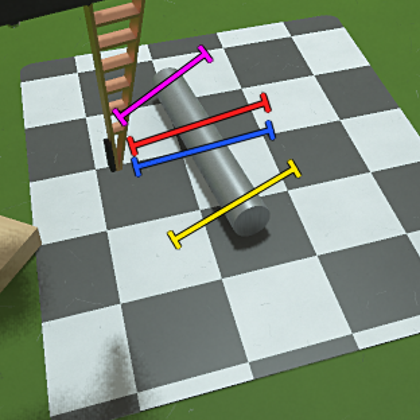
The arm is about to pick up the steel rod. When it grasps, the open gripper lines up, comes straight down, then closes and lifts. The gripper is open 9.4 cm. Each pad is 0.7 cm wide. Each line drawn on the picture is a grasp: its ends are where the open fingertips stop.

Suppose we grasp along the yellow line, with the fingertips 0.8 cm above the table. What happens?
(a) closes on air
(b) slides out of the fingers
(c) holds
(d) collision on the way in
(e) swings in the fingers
e
